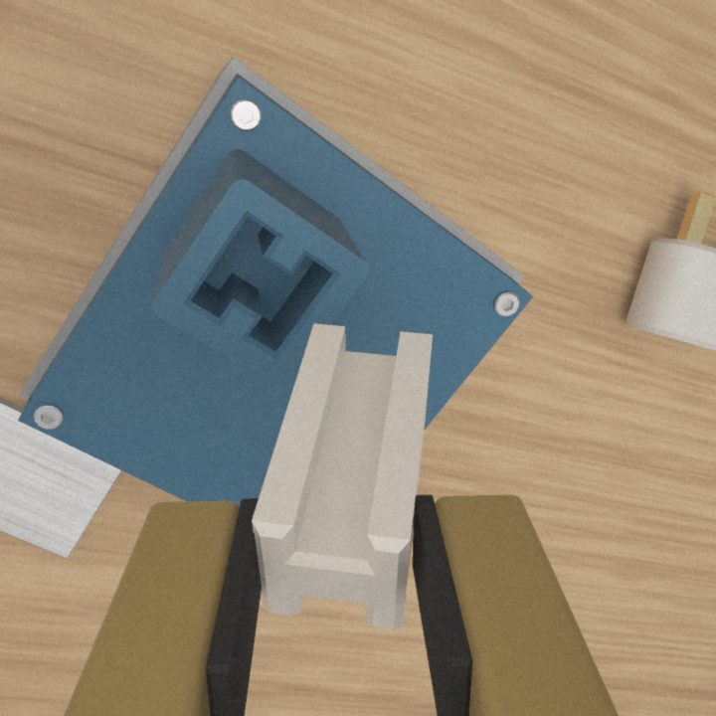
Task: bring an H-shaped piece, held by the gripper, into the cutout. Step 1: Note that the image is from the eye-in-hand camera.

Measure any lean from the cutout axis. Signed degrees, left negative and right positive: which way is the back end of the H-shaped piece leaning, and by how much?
-21°
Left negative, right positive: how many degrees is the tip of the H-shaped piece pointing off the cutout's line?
21°
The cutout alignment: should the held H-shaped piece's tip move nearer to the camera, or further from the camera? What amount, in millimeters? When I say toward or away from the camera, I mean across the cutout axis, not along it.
7.9 mm nearer
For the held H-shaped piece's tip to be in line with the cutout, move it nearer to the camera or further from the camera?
nearer
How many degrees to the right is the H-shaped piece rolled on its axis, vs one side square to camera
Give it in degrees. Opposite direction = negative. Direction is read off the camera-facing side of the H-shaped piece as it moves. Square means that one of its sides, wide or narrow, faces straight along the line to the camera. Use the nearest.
-7
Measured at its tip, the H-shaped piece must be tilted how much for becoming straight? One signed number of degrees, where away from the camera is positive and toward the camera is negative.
+11°
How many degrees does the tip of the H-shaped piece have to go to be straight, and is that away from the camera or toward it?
11°, away from the camera
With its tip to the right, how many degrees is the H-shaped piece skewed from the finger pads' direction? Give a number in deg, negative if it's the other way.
+10
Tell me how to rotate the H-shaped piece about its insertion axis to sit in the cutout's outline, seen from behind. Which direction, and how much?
Clockwise, 37 degrees
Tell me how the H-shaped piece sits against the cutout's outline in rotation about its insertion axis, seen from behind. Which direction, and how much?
Counterclockwise, 37 degrees
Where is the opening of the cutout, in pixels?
[262, 288]
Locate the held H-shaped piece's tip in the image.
[372, 369]
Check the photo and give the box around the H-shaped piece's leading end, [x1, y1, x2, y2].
[323, 326, 424, 409]
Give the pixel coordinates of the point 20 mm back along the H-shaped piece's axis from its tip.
[354, 462]
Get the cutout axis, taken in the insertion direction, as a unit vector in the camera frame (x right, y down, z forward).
[-0.17, -0.40, 0.90]
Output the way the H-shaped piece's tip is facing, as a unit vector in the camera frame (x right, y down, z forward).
[0.14, -0.63, 0.76]
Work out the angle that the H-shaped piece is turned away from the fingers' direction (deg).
21
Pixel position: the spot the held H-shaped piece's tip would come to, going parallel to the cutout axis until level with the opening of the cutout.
[343, 304]
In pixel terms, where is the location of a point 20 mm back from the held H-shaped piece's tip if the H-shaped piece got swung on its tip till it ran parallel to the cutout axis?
[400, 431]
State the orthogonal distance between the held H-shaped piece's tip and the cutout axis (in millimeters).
16.1
